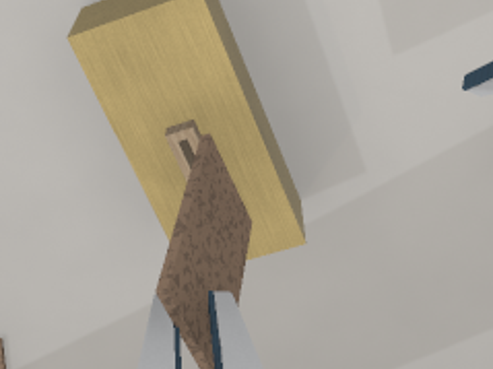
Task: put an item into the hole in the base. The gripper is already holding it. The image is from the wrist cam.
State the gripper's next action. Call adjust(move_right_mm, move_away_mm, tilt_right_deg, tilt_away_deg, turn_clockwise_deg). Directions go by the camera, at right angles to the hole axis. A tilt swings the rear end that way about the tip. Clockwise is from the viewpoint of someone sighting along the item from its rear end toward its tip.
adjust(-7.5, 18.0, 7, -7, 0)
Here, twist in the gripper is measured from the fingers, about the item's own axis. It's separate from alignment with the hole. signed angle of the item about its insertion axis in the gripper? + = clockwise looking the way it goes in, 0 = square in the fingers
-24°
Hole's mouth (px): (202, 182)
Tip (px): (227, 179)
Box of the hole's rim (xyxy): [177, 138, 225, 224]
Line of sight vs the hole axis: 34 degrees
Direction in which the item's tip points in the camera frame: [0.18, -0.52, 0.83]
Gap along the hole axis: 24.3 mm
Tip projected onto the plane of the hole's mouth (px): (228, 135)
